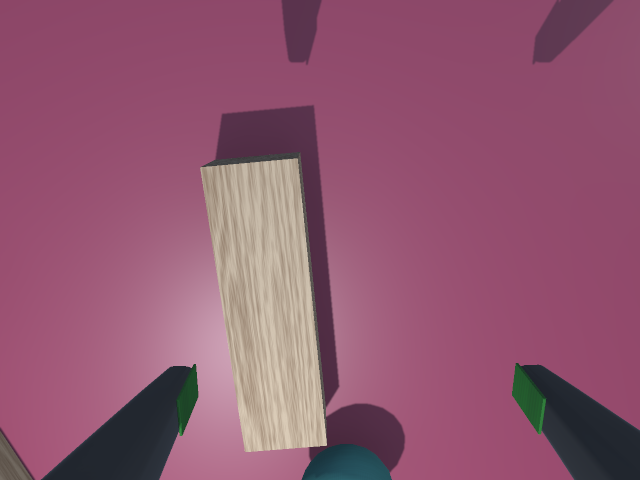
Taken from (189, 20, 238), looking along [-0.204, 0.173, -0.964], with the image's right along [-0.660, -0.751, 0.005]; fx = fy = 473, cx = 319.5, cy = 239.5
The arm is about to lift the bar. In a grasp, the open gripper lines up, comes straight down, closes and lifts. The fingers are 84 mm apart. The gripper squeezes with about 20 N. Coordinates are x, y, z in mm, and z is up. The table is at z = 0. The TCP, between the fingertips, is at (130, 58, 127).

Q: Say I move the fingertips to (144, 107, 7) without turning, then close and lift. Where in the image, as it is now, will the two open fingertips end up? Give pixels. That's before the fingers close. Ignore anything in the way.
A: (167, 290) and (328, 290)

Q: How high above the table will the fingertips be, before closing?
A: 7 mm

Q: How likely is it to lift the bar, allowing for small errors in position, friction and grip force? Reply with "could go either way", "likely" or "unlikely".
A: likely

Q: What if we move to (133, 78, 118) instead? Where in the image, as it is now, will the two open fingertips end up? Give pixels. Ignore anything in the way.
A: (147, 396) and (438, 394)

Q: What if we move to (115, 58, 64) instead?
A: (261, 317) and (471, 316)

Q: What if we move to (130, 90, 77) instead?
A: (169, 357) and (391, 356)

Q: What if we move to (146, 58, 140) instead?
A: (133, 366) and (496, 365)

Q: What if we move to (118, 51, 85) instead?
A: (263, 327) and (501, 326)
